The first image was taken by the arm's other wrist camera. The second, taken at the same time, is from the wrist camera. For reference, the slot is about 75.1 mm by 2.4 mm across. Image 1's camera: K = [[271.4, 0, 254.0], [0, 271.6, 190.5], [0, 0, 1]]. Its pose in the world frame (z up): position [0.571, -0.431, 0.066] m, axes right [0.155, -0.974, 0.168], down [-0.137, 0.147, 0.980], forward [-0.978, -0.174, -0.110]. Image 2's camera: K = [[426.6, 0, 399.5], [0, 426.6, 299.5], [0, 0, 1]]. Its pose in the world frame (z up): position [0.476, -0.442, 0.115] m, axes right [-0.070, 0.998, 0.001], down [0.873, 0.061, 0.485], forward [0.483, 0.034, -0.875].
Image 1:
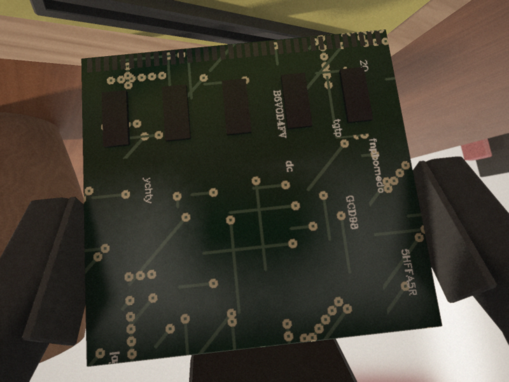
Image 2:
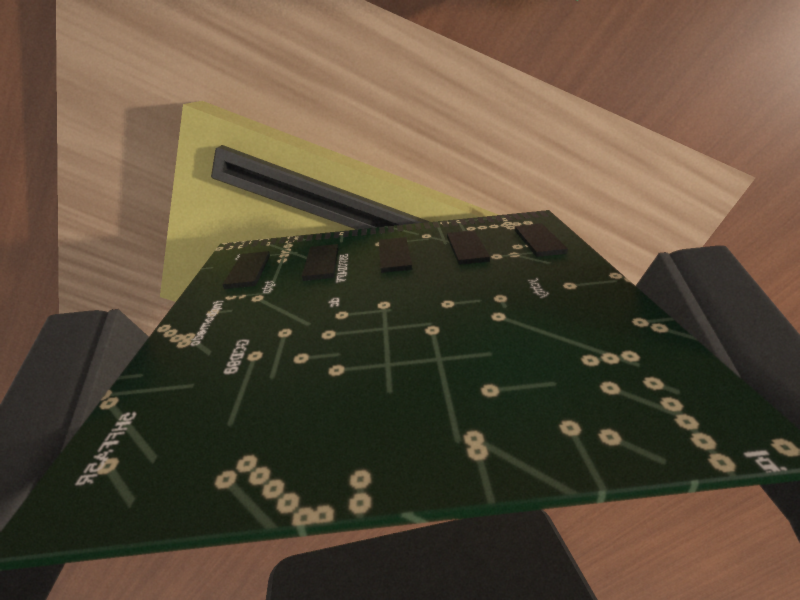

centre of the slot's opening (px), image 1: (233, 36)
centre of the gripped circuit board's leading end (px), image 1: (235, 45)
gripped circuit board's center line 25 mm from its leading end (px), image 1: (245, 143)
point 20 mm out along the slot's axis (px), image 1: (246, 112)
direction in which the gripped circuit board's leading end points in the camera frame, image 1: [-0.11, -0.98, 0.14]
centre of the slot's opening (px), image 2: (386, 225)
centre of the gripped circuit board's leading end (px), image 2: (385, 229)
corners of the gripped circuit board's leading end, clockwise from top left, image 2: (227, 242), (541, 210), (541, 217), (229, 248)
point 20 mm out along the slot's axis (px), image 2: (383, 260)
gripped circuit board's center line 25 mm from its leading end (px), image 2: (391, 281)
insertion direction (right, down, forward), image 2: [0.00, -0.48, 0.87]
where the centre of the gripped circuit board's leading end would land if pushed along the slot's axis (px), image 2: (386, 225)
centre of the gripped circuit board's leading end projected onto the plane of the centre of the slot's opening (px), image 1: (233, 36)
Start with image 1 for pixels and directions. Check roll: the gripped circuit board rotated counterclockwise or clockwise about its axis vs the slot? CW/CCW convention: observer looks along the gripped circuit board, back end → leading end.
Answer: counterclockwise
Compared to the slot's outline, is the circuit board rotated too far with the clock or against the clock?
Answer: against
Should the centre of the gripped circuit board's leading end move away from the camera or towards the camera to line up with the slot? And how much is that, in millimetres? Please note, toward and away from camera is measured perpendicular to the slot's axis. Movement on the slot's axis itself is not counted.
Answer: 0.0 mm
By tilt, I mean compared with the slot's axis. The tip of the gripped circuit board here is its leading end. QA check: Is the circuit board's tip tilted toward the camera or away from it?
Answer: The tip is tilted 2° away from the camera.
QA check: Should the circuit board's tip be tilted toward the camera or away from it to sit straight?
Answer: The tip should be tilted 2° toward the camera.
